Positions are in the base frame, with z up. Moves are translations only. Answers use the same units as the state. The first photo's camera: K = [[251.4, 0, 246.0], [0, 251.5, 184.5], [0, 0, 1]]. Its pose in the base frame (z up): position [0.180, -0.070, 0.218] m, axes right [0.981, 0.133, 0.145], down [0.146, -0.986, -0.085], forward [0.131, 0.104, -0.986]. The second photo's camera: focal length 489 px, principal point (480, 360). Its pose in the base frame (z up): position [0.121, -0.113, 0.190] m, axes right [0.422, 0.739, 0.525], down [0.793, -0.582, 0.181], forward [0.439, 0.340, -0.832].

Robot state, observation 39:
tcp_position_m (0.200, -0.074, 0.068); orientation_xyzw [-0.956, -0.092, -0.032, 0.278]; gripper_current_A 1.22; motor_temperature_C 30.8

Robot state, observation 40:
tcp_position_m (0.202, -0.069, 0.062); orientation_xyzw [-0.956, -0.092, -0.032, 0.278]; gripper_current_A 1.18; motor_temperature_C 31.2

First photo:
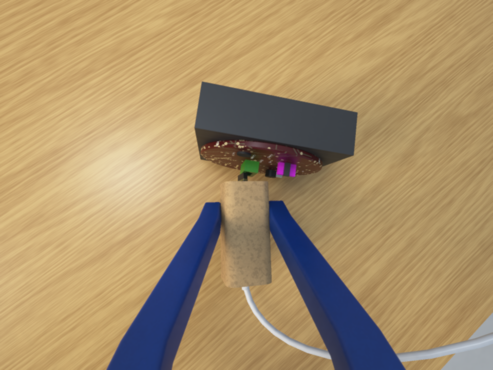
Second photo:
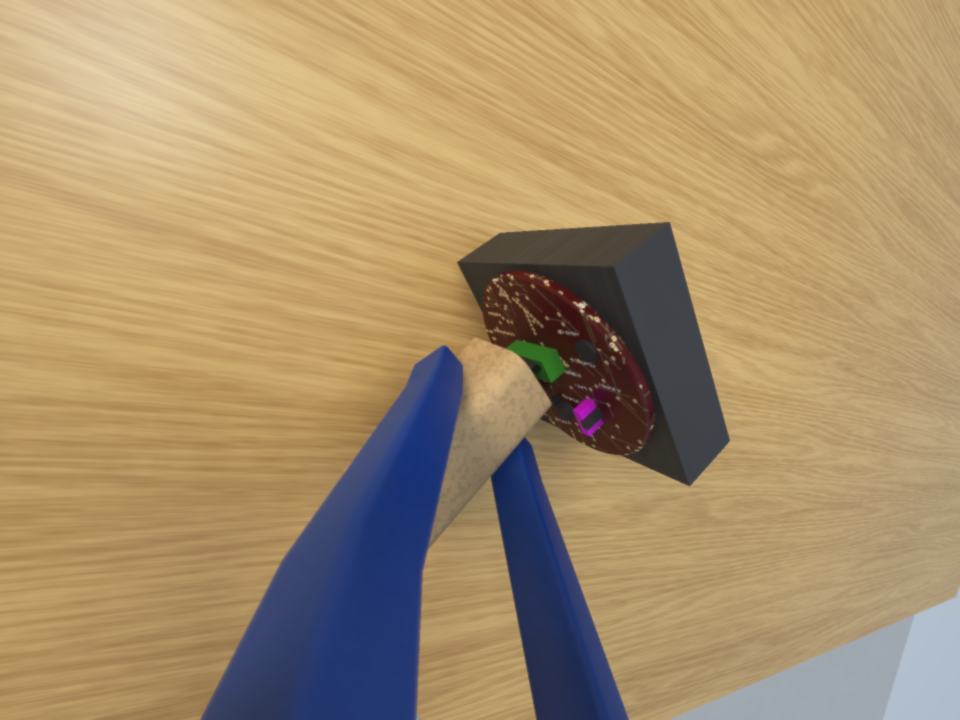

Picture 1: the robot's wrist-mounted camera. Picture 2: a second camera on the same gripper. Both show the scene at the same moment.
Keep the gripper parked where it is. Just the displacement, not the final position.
(0.000, 0.000, 0.000)
